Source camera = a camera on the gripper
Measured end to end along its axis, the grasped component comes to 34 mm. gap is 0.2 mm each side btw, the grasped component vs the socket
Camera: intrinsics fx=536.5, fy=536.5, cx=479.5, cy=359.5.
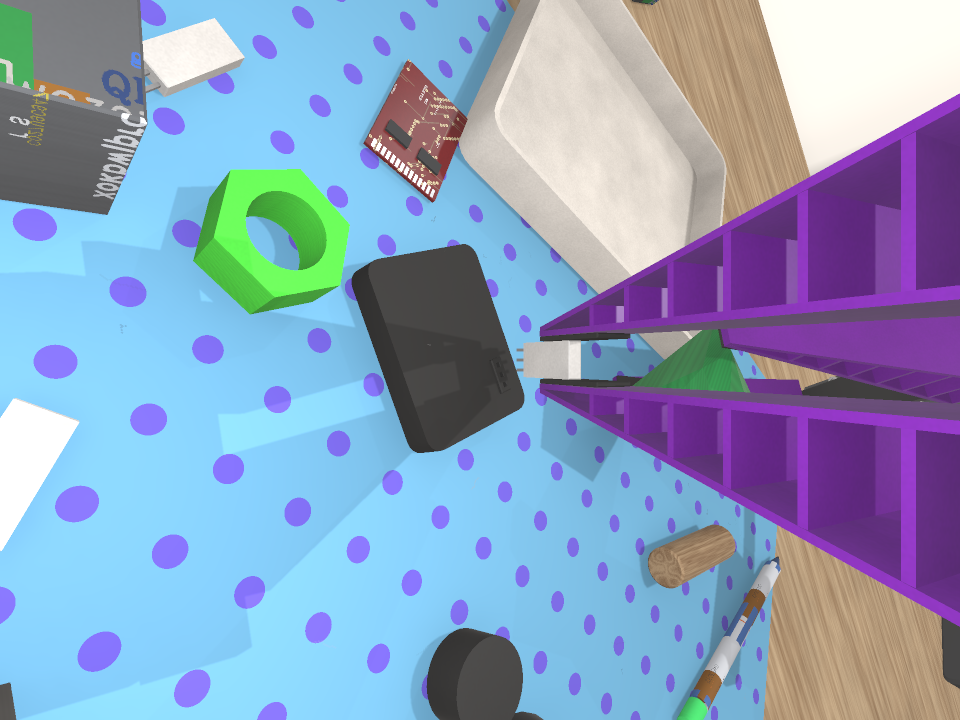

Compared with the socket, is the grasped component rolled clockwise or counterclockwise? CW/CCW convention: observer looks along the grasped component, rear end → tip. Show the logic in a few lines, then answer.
Across its tip, its midline runs from (517, 371) to (517, 348)
Matched to the socket, that would run from (520, 370) to (514, 349)
So it's rolled about 18° clockwise
So: clockwise
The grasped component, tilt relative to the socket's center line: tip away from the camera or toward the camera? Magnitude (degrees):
away, 19°
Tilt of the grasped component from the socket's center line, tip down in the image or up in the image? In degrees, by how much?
up, 8°
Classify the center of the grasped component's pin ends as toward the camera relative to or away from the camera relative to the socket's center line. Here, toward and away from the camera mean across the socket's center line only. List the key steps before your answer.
Tip at (517, 359), socket at (501, 374)
Gap along the axis ≈ 2.8 mm
Pushed straight in, it lands at (512, 361)
Its miss has a component of 13.2 px away from the camera
Scale that way ≈ 1.97 px/mm
Offset = 13.2 / 1.97 = 6.7 mm
So: away
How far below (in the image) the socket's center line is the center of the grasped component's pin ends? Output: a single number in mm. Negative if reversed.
-3.5
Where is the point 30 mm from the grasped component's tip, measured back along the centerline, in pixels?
(568, 359)
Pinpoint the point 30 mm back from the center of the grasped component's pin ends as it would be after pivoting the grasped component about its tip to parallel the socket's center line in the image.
(587, 341)
